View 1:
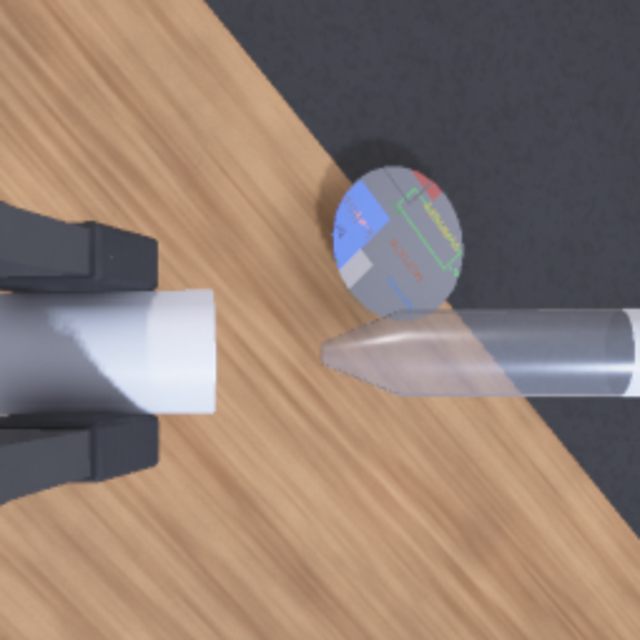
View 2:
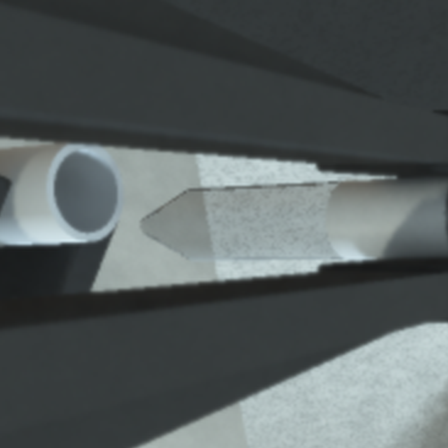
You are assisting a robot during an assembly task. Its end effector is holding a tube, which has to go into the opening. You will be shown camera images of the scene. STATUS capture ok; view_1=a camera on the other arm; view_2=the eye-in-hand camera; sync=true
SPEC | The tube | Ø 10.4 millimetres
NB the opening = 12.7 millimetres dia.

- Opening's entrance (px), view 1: (212, 351)
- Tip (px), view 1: (321, 353)
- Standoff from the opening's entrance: 13 mm
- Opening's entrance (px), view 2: (86, 191)
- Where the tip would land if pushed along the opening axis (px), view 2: (82, 229)
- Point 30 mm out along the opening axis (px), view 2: (243, 180)

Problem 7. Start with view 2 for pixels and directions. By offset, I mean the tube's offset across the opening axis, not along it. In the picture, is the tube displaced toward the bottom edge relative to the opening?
Yes

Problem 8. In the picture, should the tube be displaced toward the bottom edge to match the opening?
No

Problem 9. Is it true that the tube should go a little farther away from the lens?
Yes

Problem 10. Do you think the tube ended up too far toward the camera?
Yes
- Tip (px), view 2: (146, 226)
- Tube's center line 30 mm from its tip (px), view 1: (572, 352)
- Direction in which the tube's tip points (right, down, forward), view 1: [-1.00, 0.00, 0.01]
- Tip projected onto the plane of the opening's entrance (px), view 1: (214, 354)

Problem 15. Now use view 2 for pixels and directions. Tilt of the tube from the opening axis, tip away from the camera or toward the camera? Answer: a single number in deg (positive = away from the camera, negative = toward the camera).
0

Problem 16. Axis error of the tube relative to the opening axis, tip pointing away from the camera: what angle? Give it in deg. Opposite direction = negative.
0
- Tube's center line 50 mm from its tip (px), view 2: (442, 217)
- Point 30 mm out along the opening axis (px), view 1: (453, 349)
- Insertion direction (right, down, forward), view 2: [-0.89, 0.03, 0.45]
